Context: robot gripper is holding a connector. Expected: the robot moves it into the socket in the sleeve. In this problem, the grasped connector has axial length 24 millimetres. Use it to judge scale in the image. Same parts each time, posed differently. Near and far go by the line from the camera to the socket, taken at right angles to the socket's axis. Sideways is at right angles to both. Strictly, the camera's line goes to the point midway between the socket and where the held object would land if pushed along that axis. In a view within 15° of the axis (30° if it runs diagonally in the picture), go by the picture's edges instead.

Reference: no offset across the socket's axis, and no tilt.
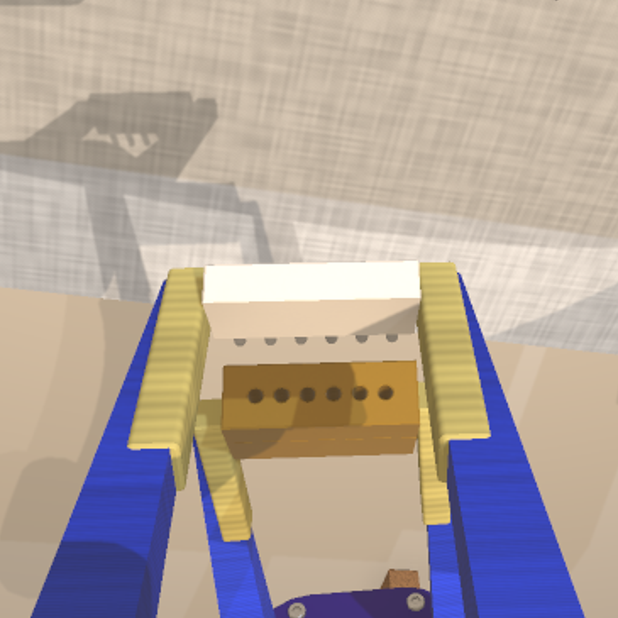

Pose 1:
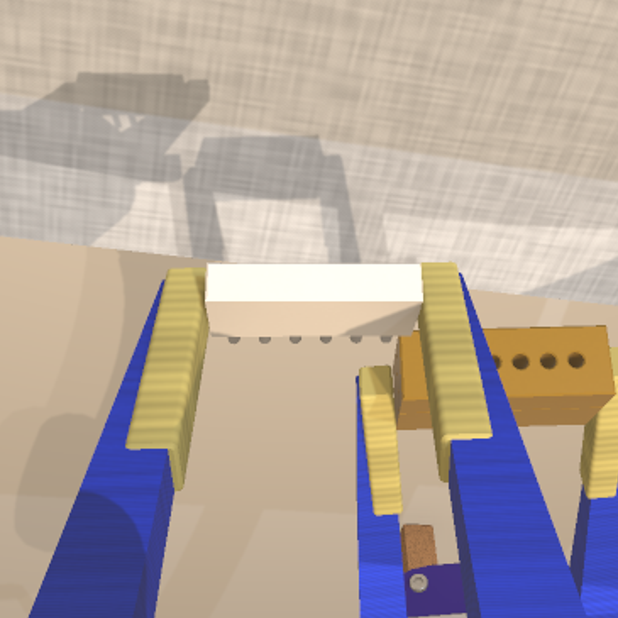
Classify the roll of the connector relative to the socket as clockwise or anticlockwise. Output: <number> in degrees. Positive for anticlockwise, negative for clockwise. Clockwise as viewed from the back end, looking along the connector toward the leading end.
0
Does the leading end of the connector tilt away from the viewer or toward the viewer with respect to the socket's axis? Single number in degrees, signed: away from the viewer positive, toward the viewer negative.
-3
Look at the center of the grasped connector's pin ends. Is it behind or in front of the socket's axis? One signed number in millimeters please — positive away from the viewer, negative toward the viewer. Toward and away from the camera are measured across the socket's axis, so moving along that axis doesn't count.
-7.5
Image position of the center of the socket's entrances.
(506, 361)

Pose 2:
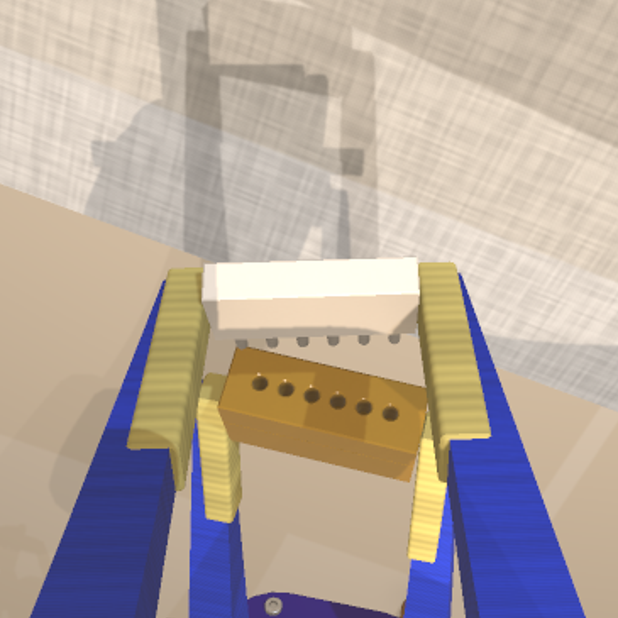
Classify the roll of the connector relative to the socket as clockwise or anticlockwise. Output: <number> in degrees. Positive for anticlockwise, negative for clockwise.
15
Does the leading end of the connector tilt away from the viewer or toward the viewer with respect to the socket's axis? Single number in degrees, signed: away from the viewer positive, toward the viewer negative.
-2
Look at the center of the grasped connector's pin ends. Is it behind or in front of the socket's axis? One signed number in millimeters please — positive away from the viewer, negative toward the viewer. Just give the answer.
2.2
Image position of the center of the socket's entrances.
(324, 397)

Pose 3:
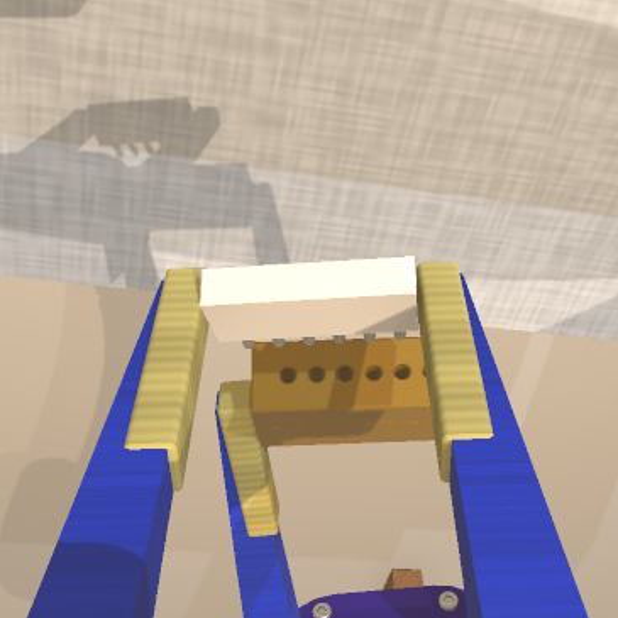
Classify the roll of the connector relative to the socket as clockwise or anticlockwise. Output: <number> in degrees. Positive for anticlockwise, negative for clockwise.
0
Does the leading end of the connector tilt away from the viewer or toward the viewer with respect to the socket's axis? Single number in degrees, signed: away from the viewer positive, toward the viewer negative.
0
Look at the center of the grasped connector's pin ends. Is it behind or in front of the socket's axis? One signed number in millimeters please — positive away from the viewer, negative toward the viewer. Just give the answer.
1.9
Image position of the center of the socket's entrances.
(359, 372)

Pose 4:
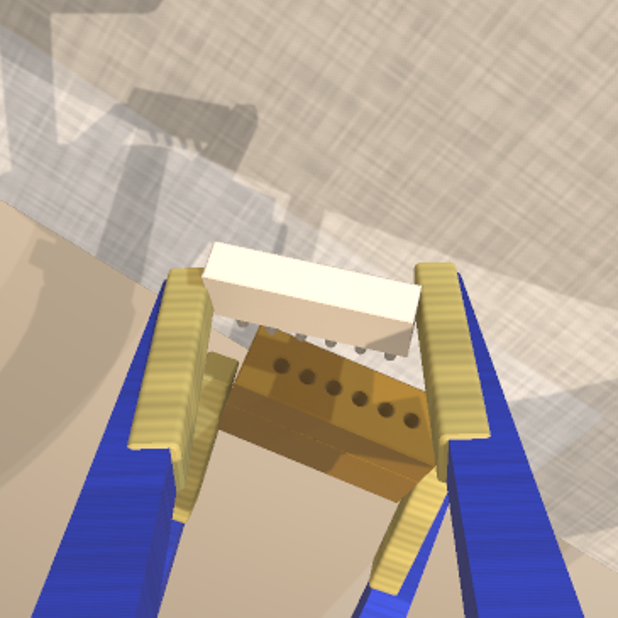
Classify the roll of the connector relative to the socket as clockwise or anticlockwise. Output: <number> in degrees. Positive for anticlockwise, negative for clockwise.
6
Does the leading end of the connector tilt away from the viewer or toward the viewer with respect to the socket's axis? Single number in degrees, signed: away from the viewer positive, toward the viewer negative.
11
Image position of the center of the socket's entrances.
(347, 392)

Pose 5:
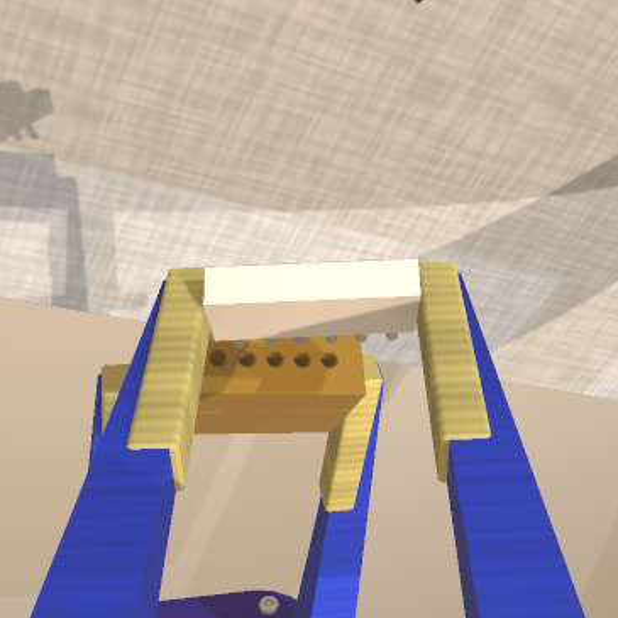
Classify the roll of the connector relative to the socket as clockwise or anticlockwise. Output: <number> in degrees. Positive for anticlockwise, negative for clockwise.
-3
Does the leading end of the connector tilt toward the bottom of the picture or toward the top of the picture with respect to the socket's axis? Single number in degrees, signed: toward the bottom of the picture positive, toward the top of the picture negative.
-3
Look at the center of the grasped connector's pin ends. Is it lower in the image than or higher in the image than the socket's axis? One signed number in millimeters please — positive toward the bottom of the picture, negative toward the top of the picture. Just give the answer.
1.1
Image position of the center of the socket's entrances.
(261, 358)
